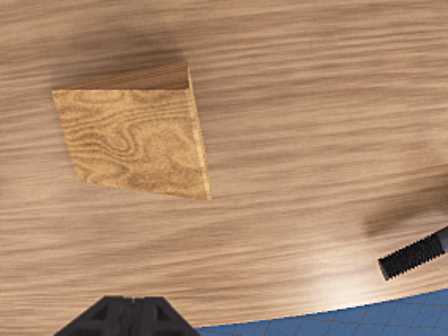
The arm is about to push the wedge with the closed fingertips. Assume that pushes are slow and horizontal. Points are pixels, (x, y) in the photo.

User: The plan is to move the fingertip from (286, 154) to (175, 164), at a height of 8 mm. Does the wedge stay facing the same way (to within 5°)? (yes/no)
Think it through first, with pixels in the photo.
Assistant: In the photo, it goes mostly left.
The center of mass is at (148, 130). Projected to the push's height, it's at (148, 124).
The push's line passes below the center of mass.
Pushing left, below the center of mass, turns it clockwise.
Answer: no
